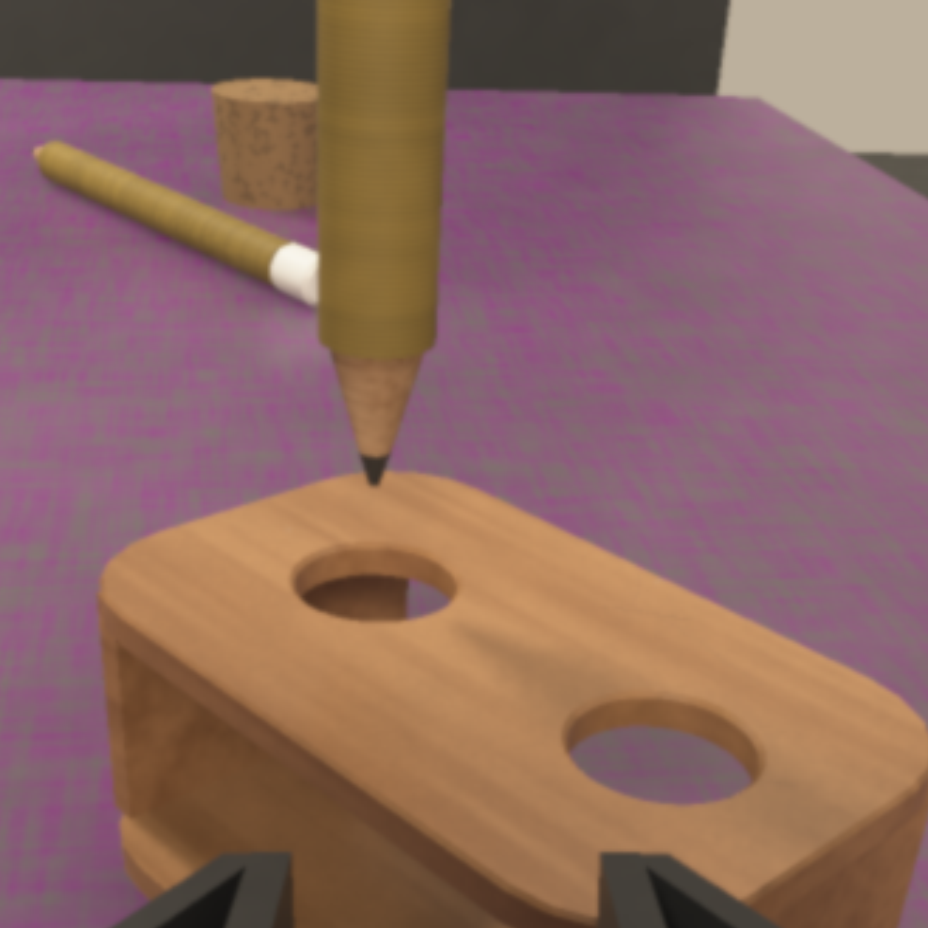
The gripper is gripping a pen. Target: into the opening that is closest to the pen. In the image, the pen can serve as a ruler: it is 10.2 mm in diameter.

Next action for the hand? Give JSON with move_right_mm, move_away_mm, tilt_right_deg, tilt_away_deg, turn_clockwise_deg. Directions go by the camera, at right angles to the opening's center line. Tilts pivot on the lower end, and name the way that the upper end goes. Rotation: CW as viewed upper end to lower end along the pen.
{"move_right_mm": 0.4, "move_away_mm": 0.3, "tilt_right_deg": 0, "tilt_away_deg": 0, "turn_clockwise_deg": 0}
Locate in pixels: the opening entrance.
[376, 580]
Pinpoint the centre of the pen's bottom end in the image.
[374, 484]
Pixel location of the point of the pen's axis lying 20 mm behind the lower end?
[378, 263]
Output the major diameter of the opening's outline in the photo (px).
162 px
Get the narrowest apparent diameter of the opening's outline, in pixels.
76 px
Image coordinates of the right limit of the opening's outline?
[457, 582]
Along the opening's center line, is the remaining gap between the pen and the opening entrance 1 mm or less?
No
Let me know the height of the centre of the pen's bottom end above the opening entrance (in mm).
9.9 mm
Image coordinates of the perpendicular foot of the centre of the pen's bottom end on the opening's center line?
[378, 483]
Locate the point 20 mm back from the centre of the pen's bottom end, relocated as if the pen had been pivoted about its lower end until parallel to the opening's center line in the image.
[379, 263]
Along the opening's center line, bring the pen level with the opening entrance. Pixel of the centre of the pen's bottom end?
[371, 581]
